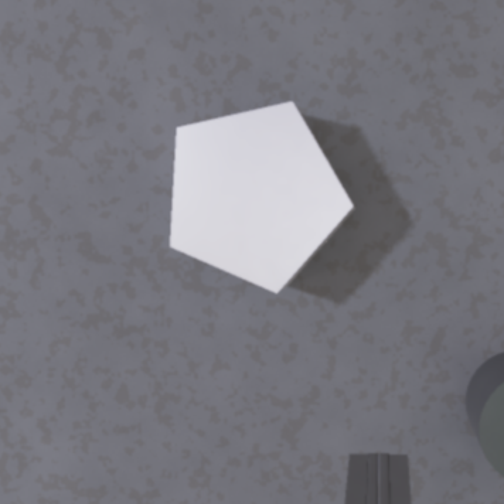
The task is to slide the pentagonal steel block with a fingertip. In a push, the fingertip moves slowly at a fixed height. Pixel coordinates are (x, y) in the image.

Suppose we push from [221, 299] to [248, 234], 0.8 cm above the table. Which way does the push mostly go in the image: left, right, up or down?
up

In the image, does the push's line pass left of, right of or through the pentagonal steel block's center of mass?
Through it

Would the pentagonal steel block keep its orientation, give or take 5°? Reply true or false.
true
